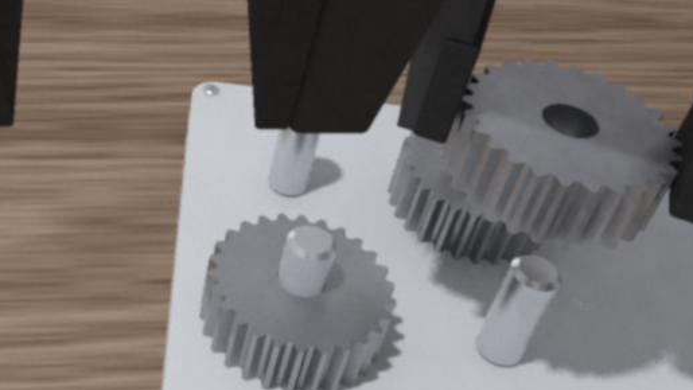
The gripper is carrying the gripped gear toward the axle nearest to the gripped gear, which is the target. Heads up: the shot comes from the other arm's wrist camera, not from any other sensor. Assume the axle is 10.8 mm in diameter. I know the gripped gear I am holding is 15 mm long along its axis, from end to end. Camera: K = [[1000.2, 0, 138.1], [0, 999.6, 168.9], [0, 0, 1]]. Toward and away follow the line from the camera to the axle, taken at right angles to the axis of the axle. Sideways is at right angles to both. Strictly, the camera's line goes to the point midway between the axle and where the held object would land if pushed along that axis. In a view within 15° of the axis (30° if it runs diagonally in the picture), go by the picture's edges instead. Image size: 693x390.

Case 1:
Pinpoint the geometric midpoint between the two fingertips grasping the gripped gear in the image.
[559, 144]
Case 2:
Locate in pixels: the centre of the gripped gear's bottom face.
[543, 177]
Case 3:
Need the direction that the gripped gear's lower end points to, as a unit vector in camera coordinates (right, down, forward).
[-0.08, 0.75, 0.65]
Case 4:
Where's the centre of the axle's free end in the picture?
[538, 269]
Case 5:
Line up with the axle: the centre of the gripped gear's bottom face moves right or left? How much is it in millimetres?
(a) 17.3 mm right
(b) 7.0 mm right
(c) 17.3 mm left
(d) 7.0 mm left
b
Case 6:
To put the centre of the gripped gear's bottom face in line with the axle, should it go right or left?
Right
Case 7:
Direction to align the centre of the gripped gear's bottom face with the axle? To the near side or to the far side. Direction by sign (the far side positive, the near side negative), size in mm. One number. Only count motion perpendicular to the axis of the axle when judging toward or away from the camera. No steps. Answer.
-3.1
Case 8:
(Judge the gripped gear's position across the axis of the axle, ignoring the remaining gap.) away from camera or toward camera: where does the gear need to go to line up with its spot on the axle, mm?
toward camera, 3.1 mm
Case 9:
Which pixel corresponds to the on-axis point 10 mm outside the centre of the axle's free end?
[554, 236]
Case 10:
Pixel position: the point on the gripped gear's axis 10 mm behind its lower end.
[561, 140]
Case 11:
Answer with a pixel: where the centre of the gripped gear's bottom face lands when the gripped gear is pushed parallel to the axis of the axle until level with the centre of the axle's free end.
[511, 246]
